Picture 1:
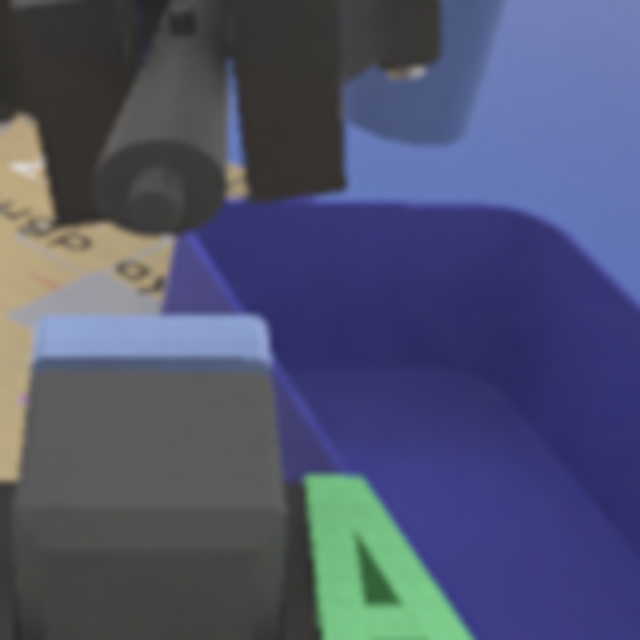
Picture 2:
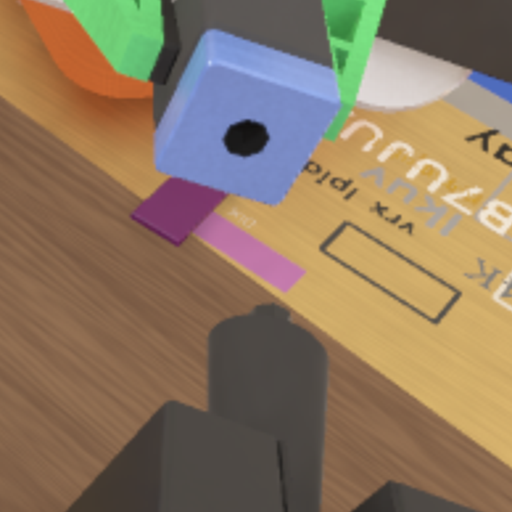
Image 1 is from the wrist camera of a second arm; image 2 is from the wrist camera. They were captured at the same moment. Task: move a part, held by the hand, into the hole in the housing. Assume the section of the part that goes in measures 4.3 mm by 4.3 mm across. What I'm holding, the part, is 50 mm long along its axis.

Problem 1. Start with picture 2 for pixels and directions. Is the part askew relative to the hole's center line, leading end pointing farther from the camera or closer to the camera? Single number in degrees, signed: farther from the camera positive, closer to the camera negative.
3

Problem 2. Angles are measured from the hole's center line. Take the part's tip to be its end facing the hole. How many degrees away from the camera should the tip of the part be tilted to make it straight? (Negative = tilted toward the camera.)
-3°

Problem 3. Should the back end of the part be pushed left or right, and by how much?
Right, 5°

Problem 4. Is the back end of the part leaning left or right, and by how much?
Left, 5°

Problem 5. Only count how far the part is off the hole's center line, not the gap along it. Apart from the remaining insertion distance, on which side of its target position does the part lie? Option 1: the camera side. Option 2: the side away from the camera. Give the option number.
1
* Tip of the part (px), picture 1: [153, 214]
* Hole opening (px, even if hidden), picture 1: [150, 411]
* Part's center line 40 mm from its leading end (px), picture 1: [192, 41]
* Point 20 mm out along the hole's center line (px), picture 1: [150, 275]
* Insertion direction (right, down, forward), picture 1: [0.00, 0.65, -0.76]
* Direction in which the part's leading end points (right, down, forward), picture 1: [-0.10, 0.64, -0.76]
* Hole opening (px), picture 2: [246, 138]
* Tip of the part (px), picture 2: [268, 319]
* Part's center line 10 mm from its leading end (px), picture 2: [267, 396]
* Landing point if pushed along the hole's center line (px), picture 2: [248, 130]
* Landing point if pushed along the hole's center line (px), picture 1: [153, 397]
